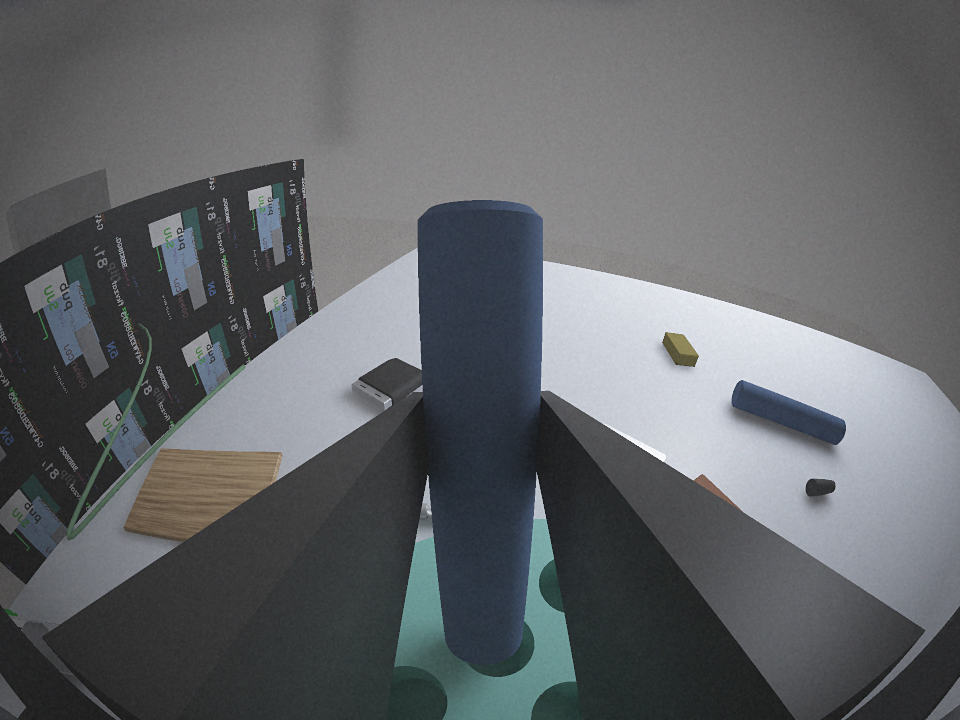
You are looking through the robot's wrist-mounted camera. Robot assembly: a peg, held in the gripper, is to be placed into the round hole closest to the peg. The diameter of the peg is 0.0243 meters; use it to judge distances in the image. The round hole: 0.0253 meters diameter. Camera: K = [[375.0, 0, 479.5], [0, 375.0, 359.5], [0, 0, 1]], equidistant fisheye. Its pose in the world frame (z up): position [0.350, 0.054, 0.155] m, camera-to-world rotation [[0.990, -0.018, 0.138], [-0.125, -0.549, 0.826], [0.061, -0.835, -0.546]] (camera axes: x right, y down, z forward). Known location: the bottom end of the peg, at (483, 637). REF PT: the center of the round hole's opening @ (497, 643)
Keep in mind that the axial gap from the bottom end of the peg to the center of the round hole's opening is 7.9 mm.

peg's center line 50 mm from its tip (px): (482, 522)
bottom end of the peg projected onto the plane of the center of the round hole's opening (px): (482, 643)
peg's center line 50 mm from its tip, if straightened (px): (500, 581)

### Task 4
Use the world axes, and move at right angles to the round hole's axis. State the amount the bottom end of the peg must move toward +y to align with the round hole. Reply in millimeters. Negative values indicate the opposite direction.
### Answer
-1

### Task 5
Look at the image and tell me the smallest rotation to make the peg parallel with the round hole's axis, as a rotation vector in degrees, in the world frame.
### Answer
[20, 1, 0]

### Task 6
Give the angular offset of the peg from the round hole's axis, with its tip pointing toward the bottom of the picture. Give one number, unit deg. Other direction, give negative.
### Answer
20

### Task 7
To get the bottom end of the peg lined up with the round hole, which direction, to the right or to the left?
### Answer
right

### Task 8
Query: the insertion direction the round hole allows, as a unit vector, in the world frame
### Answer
[0.00, 0.00, -1.00]

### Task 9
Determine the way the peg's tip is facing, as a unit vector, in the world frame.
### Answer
[0.02, -0.35, -0.94]
